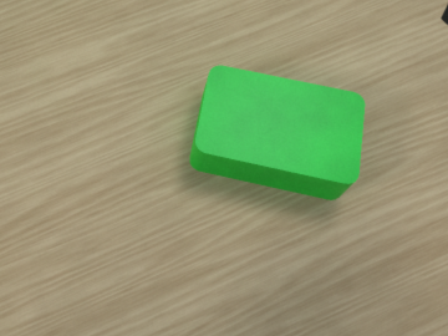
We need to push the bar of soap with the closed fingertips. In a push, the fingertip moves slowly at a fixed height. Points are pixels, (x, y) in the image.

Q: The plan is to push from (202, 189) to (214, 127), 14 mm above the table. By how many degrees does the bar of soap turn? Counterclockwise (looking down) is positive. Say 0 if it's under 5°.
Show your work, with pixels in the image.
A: In the image, it goes mostly up.
The center of mass is at (275, 132).
The push's line passes left of the center of mass.
Pushing up, left of the center of mass, turns it clockwise.
Answer: -29
